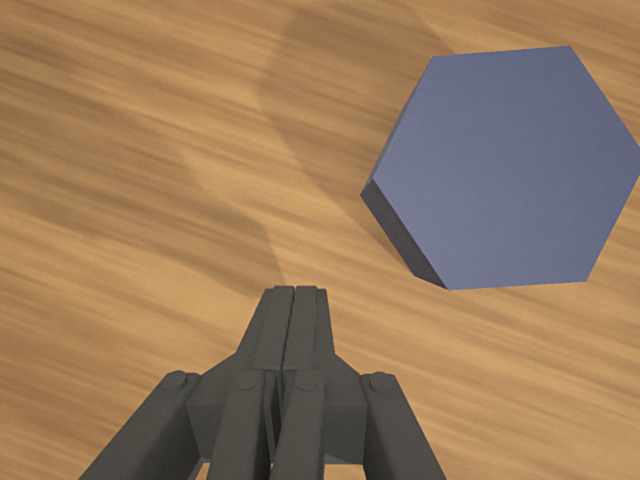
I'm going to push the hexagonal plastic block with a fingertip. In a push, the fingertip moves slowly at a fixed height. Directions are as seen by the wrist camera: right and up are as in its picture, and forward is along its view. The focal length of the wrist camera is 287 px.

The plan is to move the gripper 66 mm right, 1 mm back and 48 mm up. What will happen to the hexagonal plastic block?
It slides along with almost no turn.
